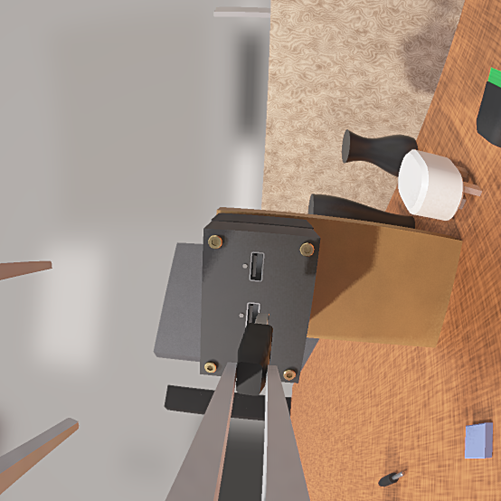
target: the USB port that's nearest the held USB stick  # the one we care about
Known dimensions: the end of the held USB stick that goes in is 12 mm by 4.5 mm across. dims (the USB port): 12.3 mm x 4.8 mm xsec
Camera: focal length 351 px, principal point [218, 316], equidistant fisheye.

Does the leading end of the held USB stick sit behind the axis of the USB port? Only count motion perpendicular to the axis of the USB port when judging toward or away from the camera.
no

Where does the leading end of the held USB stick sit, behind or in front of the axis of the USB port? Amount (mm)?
in front, 6.2 mm

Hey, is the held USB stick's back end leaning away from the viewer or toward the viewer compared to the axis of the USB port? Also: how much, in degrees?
away, 3.0°

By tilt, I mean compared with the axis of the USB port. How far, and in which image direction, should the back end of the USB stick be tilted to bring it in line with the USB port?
5.9° to the right

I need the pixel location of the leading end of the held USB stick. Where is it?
[262, 326]

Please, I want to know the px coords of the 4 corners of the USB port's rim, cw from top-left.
[248, 303], [258, 304], [256, 328], [246, 327]

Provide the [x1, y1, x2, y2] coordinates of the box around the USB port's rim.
[246, 303, 258, 328]

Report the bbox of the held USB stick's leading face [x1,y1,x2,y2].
[255, 312, 269, 340]

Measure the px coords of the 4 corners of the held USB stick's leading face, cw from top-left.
[257, 312], [269, 313], [267, 340], [255, 339]

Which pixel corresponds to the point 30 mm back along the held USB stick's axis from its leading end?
[251, 369]

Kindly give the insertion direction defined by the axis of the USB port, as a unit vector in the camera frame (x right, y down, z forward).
[0.12, -0.39, 0.91]

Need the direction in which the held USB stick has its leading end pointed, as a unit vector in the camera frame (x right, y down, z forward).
[0.23, -0.43, 0.87]

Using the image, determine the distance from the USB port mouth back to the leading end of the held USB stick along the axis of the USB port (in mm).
24.5 mm

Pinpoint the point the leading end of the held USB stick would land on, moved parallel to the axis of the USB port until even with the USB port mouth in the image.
[262, 304]

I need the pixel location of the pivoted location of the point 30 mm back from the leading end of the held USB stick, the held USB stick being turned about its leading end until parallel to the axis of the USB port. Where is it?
[261, 366]

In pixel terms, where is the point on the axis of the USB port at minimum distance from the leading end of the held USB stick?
[250, 340]
